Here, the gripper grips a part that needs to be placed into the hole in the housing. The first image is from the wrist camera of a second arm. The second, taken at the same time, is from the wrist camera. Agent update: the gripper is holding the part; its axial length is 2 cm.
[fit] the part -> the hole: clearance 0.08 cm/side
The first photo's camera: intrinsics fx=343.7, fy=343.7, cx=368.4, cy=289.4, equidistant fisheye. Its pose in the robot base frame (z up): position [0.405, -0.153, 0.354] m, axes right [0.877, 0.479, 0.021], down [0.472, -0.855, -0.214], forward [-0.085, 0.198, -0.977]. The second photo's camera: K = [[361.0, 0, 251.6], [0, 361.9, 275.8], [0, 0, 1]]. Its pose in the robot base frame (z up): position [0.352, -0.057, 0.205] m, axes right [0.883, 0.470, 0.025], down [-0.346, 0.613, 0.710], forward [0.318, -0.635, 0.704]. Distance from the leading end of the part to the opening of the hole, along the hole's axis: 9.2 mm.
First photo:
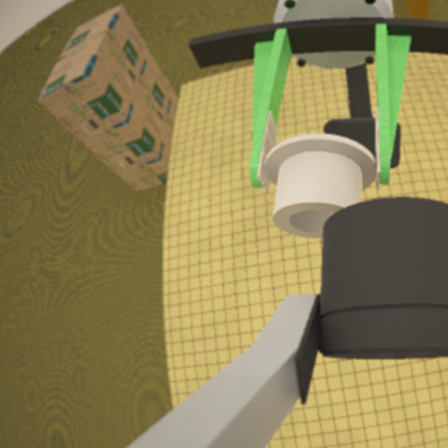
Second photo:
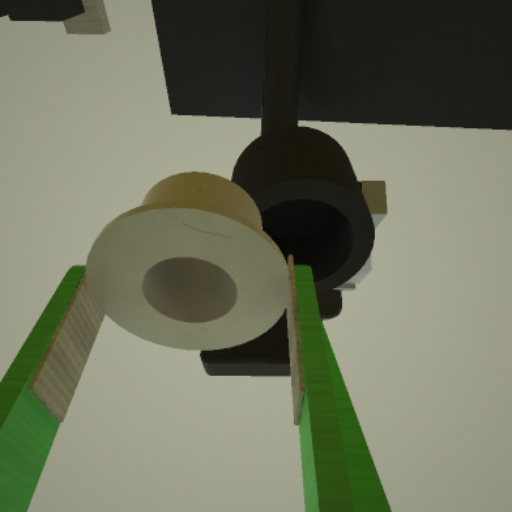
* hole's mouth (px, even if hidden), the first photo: [397, 232]
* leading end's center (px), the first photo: [316, 222]
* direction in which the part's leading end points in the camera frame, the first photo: [-0.01, 0.97, -0.23]
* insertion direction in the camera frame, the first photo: [0.00, 0.97, -0.24]
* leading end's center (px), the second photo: [201, 227]
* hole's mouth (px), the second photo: [298, 246]
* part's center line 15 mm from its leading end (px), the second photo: [193, 272]
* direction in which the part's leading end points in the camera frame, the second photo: [0.00, -0.70, 0.72]
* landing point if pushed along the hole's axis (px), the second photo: [205, 205]
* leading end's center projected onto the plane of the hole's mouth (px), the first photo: [315, 249]
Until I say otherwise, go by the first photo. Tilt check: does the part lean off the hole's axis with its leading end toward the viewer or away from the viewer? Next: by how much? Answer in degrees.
1° away
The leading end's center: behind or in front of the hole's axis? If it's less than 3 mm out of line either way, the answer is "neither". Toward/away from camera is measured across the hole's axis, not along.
behind
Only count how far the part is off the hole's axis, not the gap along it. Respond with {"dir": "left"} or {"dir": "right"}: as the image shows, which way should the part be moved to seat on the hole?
{"dir": "right"}
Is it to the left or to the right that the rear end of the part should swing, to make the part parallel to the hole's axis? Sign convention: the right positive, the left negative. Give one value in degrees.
-1
